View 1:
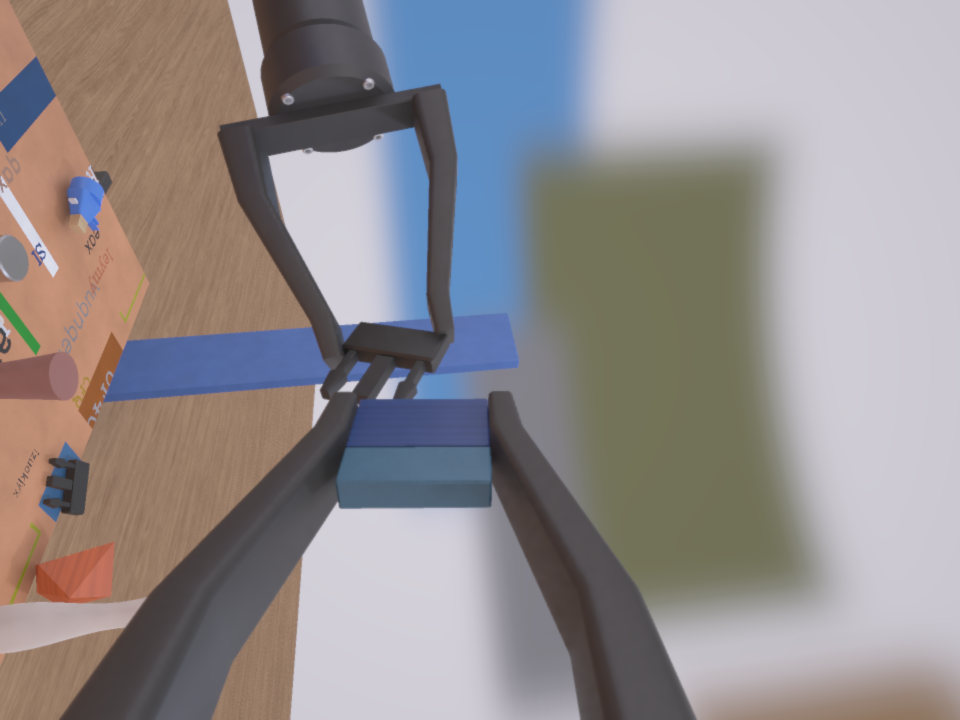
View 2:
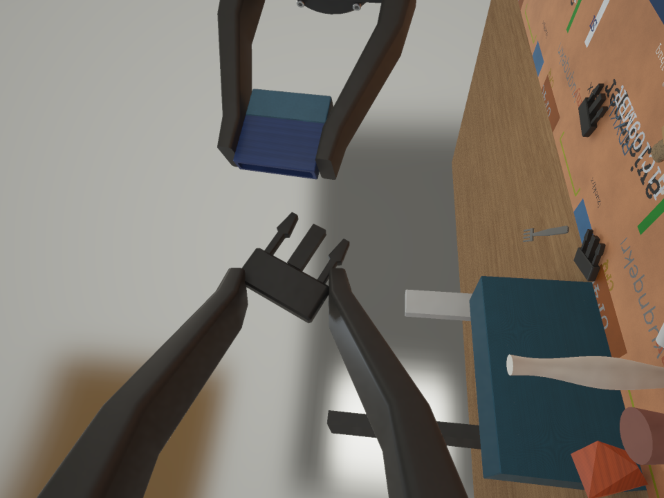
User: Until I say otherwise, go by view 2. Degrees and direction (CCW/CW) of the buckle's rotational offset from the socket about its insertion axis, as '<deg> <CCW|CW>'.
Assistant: 2 CW
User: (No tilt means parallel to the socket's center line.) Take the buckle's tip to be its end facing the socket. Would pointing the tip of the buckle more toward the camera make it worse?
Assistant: No
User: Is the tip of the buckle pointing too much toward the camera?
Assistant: No
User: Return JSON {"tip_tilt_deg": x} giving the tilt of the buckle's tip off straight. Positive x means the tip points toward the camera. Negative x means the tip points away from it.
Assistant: {"tip_tilt_deg": -6}
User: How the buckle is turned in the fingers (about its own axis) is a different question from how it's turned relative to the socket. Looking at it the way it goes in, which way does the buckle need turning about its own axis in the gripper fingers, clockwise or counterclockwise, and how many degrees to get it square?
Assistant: 4° clockwise
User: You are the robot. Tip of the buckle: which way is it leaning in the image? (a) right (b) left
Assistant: a
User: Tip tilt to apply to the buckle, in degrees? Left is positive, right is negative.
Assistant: +21°
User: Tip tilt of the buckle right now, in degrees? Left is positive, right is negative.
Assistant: -21°
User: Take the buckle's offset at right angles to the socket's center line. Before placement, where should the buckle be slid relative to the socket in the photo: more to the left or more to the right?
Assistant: It should be slid more to the left.
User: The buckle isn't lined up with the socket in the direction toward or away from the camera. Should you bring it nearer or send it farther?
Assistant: Nearer
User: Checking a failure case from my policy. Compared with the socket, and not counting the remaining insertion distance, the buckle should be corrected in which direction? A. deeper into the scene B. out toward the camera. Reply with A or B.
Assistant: B
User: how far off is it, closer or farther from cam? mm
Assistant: farther, 2.8 mm
